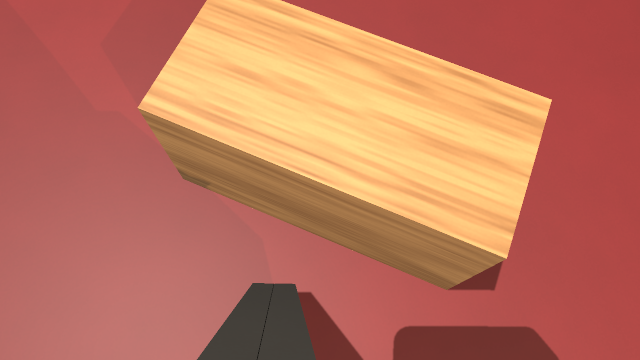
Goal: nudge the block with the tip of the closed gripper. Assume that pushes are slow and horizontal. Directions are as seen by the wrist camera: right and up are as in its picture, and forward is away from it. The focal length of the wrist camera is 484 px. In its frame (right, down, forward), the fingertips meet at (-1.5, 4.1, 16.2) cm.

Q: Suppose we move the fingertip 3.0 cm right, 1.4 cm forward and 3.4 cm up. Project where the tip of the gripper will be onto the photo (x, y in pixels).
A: (360, 199)

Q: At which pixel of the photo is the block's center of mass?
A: (341, 144)

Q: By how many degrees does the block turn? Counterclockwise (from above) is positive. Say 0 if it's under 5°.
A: 20
